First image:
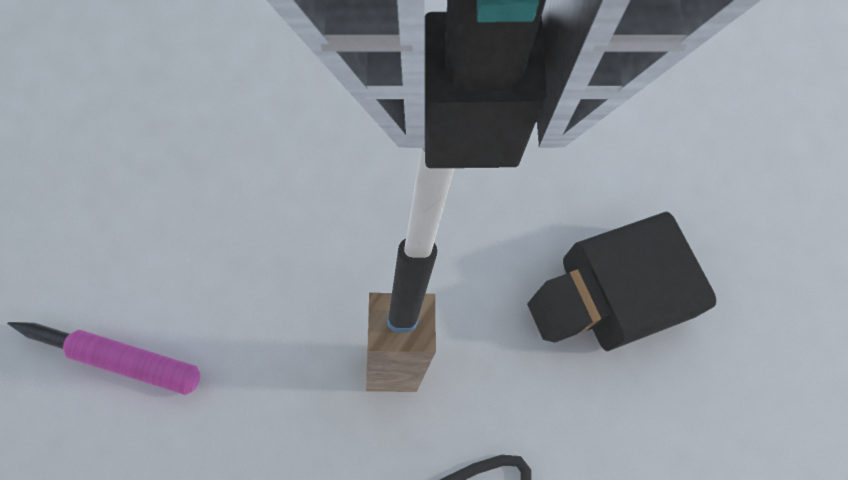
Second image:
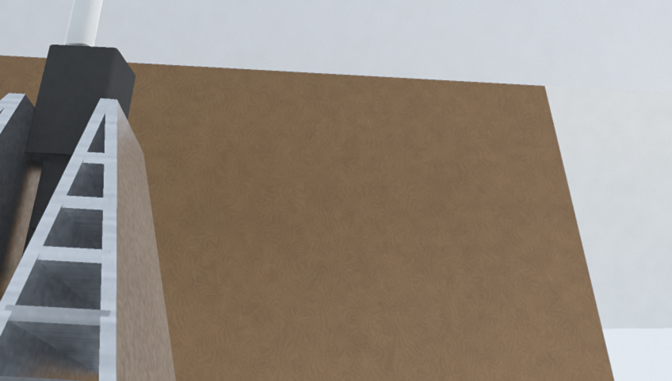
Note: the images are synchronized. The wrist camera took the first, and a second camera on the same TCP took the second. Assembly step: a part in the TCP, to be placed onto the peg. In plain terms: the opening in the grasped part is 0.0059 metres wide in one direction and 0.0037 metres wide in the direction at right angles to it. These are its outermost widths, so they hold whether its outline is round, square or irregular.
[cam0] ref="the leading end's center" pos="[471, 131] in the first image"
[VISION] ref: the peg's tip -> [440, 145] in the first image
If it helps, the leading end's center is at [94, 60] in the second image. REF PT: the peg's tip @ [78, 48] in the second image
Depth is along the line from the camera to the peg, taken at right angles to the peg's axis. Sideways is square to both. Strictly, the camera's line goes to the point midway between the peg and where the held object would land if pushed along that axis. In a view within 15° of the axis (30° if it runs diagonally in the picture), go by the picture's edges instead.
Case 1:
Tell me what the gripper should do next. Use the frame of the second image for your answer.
Tilt the part's tail end 9° toward the camera, pivoting on its leading end. Shift the part 3.3 mm left and 2.3 mm away from the camera. Then push it straight on.
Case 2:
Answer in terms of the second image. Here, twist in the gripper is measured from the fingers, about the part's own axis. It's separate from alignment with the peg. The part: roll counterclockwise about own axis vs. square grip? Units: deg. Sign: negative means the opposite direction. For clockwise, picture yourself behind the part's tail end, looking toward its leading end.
1
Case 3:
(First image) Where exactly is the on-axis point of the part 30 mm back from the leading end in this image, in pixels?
[491, 14]
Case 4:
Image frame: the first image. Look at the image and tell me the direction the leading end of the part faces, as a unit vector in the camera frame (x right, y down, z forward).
[0.00, 0.23, 0.97]
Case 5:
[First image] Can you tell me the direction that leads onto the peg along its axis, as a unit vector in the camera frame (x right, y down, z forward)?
[-0.08, 0.36, 0.93]
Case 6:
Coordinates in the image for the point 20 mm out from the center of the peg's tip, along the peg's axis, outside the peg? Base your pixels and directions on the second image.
[60, 135]
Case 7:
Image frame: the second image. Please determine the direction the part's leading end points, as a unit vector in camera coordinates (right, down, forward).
[0.05, -0.95, 0.30]
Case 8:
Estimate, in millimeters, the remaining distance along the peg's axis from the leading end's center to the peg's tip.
3.3 mm
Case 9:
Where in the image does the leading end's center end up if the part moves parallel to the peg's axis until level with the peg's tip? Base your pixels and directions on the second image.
[97, 46]
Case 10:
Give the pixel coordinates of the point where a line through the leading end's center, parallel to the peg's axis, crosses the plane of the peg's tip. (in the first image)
[467, 143]
